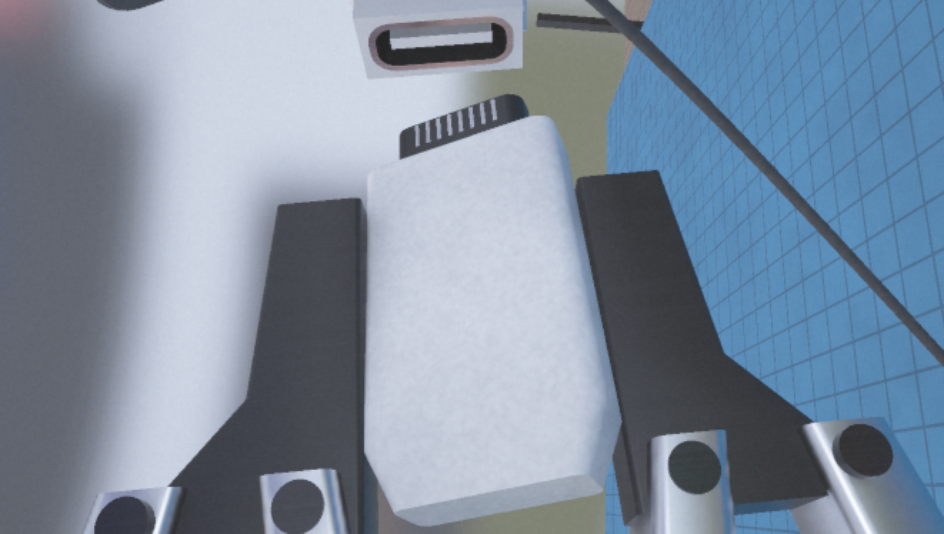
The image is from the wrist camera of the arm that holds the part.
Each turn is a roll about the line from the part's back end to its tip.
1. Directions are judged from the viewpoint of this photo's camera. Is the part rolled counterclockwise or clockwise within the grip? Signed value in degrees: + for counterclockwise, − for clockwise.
19

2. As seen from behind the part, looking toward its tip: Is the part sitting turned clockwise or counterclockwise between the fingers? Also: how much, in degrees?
Counterclockwise, 19°
